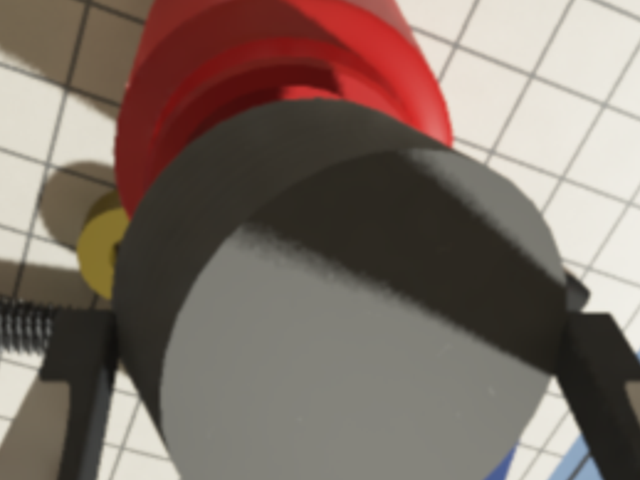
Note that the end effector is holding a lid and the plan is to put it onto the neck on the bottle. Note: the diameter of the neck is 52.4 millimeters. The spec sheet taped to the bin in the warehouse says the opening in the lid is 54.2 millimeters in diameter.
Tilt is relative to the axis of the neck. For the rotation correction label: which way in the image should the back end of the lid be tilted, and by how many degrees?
Left, 20°
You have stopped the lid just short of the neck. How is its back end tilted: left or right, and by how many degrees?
Right, 20°
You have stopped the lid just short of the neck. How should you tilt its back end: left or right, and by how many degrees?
Left, 20°
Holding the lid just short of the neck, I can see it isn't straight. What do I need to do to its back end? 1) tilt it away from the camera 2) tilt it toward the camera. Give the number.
1
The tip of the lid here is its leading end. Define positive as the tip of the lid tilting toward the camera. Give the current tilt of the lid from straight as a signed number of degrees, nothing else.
-4
